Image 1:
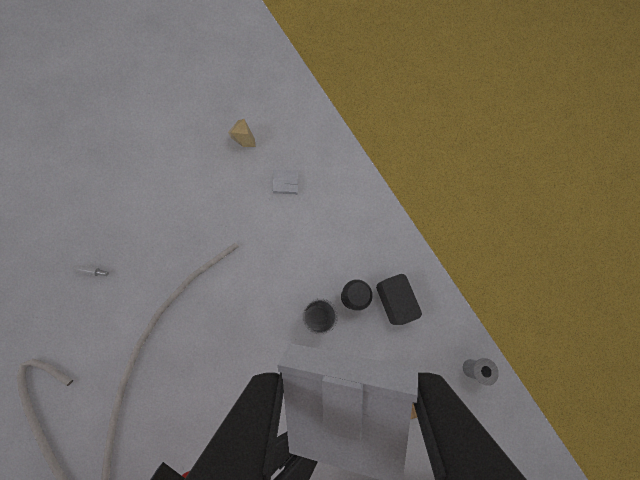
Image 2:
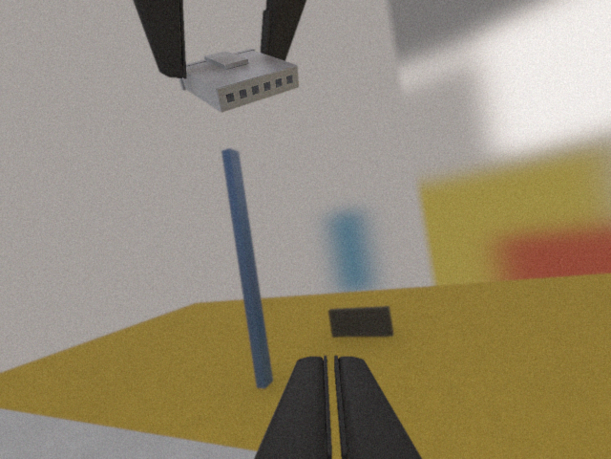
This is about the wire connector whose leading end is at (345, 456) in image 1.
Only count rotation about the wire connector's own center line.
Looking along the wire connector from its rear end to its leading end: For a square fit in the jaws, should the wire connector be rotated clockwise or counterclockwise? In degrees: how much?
counterclockwise, 16°
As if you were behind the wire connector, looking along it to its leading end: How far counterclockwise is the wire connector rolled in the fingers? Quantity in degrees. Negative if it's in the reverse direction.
-16
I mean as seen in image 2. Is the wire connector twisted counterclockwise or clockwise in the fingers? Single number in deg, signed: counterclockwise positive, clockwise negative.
16
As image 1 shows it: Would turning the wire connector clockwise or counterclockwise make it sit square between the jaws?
counterclockwise
